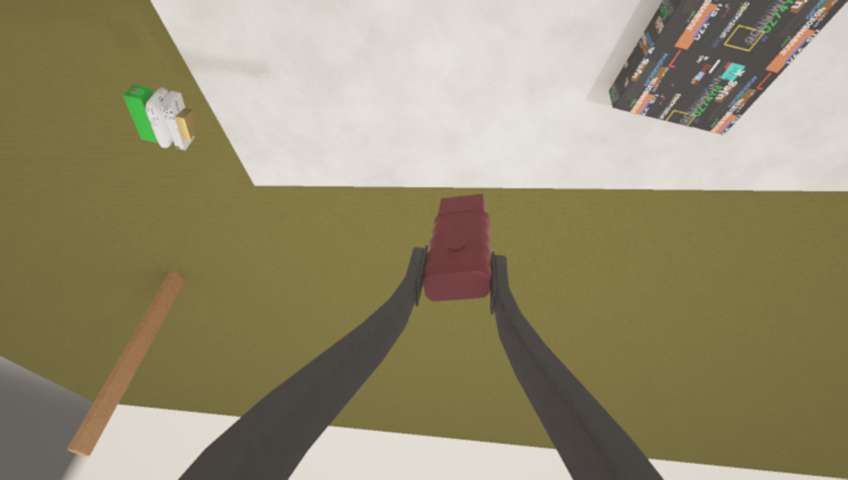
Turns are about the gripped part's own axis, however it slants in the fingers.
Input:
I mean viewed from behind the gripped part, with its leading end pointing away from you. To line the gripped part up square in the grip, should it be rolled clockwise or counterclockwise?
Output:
clockwise
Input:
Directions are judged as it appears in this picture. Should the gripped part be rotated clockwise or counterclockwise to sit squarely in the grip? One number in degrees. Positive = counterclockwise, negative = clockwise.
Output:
-12
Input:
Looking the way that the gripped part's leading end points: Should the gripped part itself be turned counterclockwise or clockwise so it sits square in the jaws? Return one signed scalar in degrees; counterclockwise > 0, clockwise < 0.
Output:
-12
